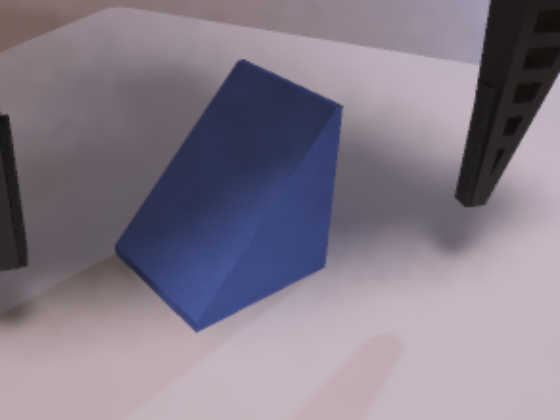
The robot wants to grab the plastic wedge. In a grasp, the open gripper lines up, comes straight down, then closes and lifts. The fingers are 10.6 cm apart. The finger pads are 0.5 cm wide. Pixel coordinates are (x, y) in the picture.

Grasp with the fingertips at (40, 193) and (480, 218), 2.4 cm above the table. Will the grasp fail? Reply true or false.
true
